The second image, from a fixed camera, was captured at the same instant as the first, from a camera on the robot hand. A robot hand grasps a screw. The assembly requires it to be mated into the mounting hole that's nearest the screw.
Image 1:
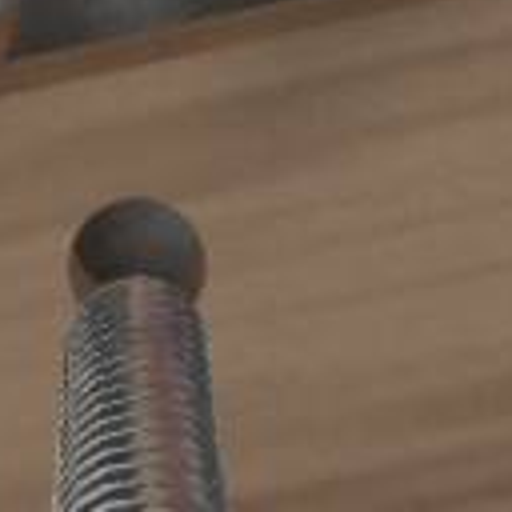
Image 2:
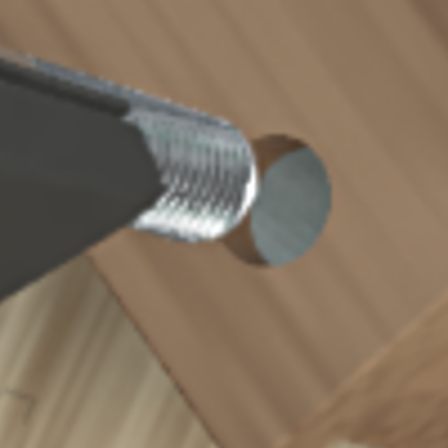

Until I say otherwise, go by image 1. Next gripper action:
It's lined up and straight, so guide it straight in.
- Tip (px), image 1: [136, 346]
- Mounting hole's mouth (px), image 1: [137, 267]
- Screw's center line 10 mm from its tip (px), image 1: [138, 454]
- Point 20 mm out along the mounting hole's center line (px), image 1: [141, 464]
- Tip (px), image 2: [202, 180]
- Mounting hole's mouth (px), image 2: [271, 200]
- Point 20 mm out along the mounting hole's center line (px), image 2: [119, 152]
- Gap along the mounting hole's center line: 9.3 mm
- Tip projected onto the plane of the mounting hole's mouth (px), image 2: [271, 202]
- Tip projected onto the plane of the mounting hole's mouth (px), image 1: [135, 266]
